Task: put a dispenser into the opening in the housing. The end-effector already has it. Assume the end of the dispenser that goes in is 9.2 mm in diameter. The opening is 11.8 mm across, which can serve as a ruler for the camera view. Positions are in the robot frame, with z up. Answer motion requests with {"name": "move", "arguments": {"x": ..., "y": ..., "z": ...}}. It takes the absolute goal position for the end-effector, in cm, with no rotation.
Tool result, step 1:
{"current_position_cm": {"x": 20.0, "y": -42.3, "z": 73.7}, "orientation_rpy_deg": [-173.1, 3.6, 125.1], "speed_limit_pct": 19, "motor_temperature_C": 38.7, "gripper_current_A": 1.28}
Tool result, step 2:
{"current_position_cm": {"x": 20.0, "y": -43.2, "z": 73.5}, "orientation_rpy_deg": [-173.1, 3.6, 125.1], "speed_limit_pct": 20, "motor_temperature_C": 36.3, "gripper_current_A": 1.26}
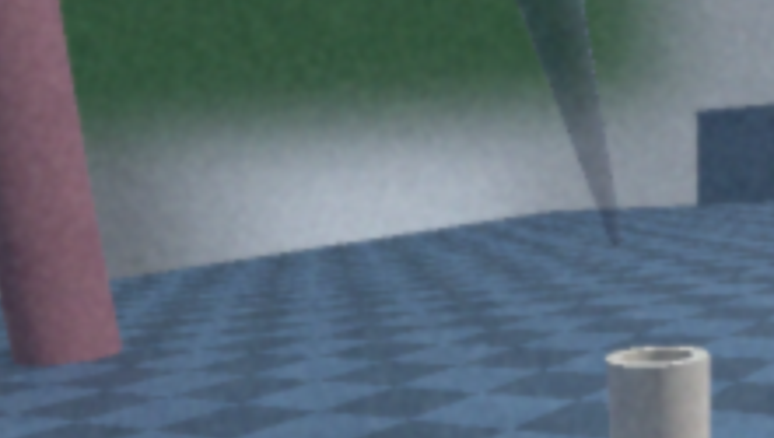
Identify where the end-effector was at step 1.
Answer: {"x": 20.0, "y": -42.3, "z": 73.7}
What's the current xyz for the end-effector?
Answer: {"x": 20.0, "y": -43.2, "z": 73.5}
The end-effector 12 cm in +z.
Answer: {"name": "move", "arguments": {"x": 20.0, "y": -43.2, "z": 85.5}}
